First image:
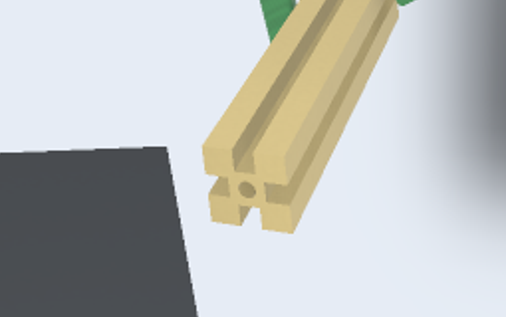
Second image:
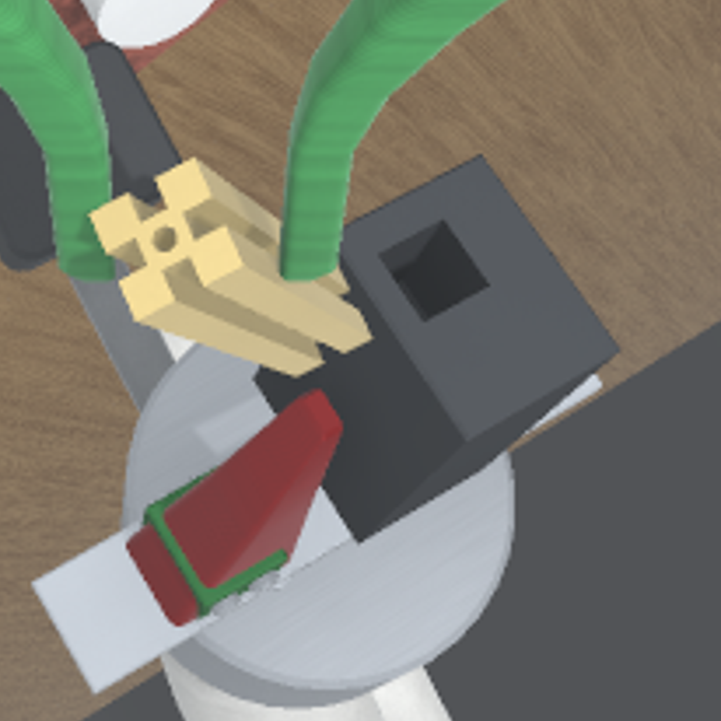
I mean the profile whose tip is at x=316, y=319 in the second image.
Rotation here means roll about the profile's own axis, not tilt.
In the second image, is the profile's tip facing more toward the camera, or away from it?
away

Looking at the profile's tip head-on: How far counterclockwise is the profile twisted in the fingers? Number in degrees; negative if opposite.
-24

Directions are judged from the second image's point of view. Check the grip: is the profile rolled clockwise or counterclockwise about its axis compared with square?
counterclockwise
